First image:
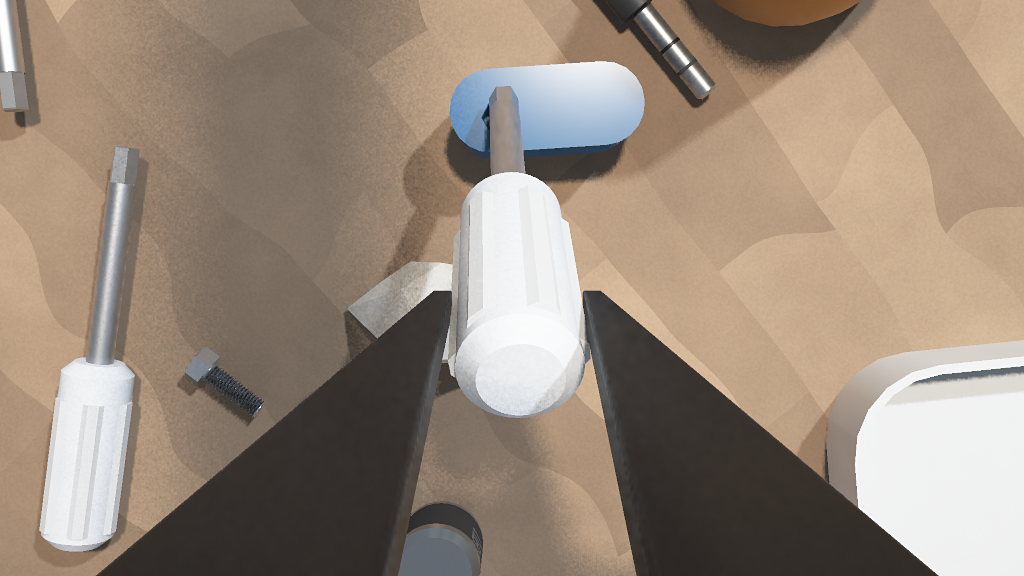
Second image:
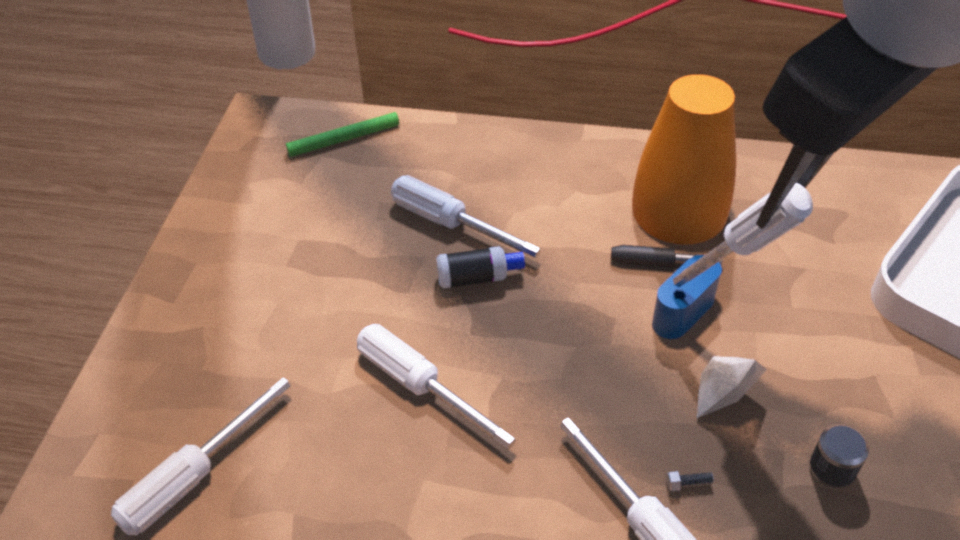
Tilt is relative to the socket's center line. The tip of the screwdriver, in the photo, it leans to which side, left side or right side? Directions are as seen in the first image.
left

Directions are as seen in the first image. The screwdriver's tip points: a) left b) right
a

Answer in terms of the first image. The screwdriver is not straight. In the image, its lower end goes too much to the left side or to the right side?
left

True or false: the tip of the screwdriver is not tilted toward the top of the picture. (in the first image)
False

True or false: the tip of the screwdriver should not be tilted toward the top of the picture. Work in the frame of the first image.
True

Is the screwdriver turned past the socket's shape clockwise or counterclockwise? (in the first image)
clockwise

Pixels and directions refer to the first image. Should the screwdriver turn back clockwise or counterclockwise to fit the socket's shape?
counterclockwise

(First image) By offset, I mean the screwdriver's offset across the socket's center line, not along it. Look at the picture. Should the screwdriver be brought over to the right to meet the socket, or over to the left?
left

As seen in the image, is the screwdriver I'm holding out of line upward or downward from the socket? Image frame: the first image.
upward

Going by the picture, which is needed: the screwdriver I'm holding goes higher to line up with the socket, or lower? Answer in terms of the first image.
lower
